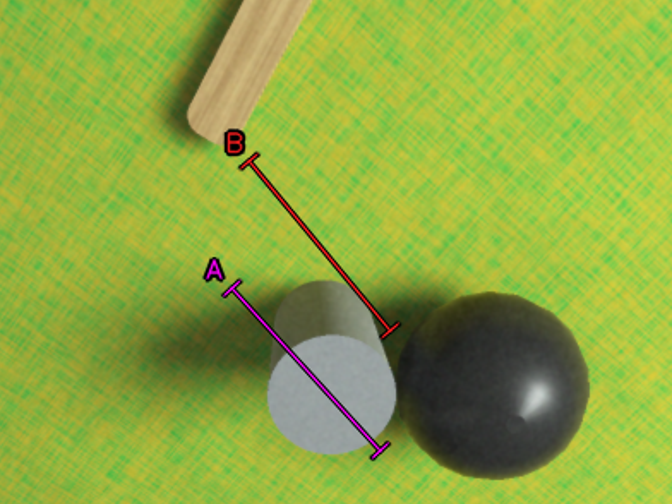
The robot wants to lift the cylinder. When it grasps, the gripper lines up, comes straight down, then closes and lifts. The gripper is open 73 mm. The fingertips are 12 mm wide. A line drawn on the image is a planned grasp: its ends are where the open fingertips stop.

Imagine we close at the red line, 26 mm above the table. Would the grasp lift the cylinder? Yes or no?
No
